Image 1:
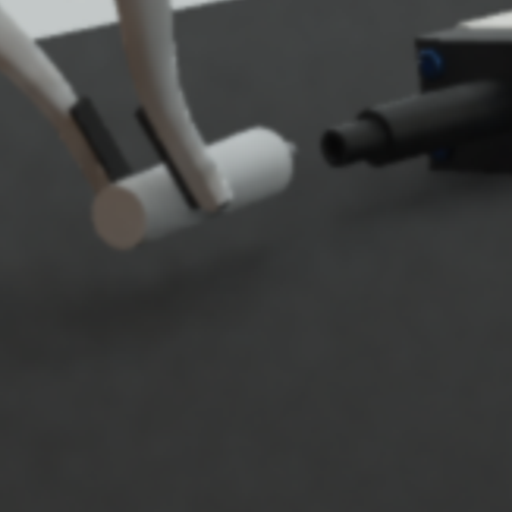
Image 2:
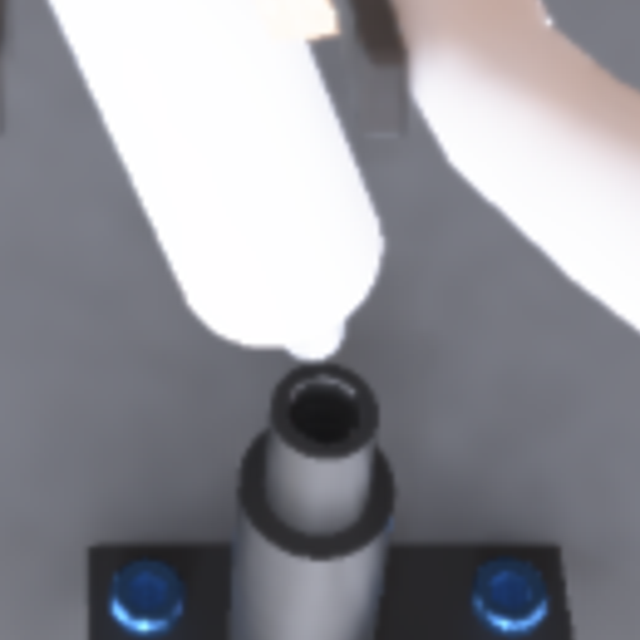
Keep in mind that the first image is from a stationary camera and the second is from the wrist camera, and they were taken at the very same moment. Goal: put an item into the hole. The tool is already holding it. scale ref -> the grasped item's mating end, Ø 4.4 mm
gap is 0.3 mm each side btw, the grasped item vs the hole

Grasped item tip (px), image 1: x=289, y=152
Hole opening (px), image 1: x=334, y=148
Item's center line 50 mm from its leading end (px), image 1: x=148, y=206
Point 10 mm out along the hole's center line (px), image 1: x=297, y=158
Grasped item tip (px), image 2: x=314, y=333
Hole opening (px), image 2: x=324, y=410
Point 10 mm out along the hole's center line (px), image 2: x=332, y=335
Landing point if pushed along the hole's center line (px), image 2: x=305, y=435
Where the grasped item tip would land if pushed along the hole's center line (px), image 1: x=338, y=139
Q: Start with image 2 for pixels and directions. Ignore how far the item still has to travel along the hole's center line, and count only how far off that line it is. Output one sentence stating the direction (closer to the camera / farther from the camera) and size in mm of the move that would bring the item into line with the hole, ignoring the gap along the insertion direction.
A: Move it 2.2 mm farther from the camera.
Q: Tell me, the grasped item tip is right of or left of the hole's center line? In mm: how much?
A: Left, 1.2 mm
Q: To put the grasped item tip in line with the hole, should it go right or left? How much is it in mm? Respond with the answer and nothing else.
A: Right, 1.2 mm
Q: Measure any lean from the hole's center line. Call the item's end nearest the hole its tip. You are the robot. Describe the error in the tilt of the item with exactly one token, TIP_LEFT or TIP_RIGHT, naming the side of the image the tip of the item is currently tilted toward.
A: TIP_RIGHT
